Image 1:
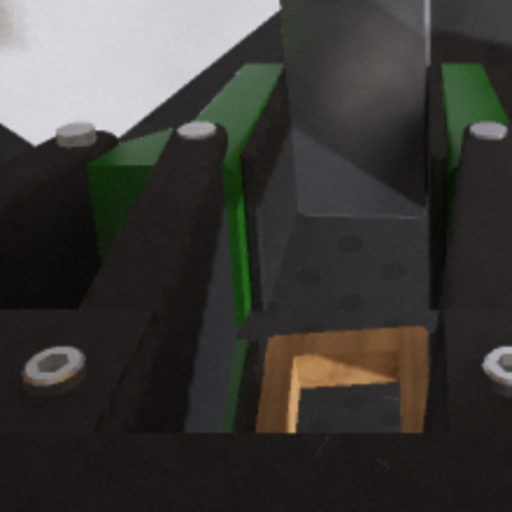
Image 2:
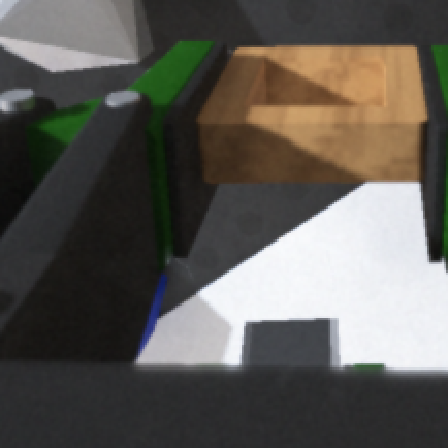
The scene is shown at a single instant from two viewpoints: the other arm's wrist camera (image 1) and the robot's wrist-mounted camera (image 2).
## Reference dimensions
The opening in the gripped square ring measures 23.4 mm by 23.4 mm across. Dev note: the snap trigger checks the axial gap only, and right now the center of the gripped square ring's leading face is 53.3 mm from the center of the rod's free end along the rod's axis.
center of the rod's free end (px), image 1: (368, 188)
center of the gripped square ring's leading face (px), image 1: (344, 397)
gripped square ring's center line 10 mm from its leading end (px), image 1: (348, 427)
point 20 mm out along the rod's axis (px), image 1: (372, 274)
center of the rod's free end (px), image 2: (290, 349)
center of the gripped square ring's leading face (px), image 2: (321, 133)
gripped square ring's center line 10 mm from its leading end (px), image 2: (319, 83)
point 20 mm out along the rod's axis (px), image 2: (288, 275)
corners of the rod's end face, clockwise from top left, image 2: (252, 320), (329, 317), (332, 380), (246, 384)
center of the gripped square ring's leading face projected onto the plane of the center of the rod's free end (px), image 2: (322, 349)
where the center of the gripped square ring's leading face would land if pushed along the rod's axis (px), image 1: (330, 188)

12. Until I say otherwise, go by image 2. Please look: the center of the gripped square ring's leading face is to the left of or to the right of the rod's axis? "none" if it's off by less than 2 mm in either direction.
right

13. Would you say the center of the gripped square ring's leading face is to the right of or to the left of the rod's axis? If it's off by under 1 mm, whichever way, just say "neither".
right

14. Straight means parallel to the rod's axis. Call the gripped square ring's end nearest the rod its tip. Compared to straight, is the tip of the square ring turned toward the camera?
Yes

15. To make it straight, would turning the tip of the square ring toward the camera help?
No

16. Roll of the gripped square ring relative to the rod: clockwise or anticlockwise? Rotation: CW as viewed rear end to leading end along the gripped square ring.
clockwise

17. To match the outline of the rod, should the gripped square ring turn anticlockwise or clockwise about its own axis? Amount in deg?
anticlockwise, 5°

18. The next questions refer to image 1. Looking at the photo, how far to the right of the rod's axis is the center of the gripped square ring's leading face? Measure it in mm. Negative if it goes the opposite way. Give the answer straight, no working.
-6.9

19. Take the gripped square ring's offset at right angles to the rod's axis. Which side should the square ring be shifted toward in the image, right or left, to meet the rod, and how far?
Right, 6.9 mm

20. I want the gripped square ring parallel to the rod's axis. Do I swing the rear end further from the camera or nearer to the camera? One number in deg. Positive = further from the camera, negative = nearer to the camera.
-4

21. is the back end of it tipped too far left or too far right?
right

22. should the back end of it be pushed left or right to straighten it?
left
